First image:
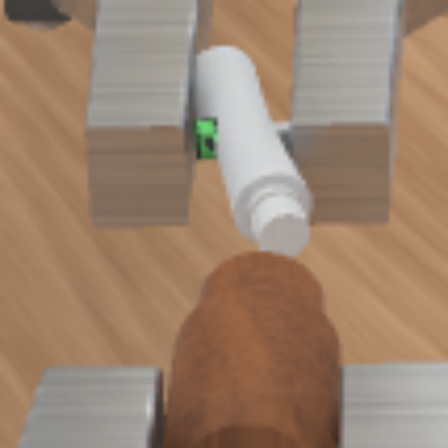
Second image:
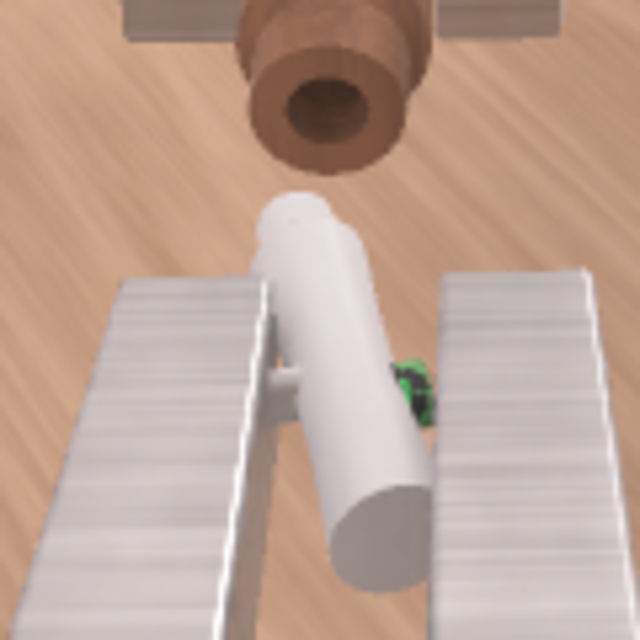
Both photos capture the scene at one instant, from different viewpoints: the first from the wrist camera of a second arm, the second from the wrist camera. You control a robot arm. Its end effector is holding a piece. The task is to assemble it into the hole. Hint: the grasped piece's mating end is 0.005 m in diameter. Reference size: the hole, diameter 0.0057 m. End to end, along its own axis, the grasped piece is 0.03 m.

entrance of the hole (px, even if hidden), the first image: [261, 306]
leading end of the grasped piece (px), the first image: [284, 236]
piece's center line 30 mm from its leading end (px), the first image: [219, 79]
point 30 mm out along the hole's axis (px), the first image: [275, 137]
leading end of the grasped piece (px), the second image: [293, 222]
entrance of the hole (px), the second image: [327, 111]
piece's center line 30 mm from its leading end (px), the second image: [394, 538]
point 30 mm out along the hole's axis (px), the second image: [299, 420]
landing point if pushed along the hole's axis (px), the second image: [305, 113]
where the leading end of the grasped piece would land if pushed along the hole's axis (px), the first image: [279, 307]
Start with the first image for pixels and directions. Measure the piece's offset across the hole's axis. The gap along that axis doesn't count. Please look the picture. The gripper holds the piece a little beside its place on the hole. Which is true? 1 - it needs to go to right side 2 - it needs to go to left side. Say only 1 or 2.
2
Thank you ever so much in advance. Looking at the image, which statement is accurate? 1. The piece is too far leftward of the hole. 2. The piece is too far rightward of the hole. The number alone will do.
2
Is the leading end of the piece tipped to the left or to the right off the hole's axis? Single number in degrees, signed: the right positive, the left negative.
15
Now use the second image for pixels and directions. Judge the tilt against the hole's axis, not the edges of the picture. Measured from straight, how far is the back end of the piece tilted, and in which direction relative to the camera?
4°, toward the camera
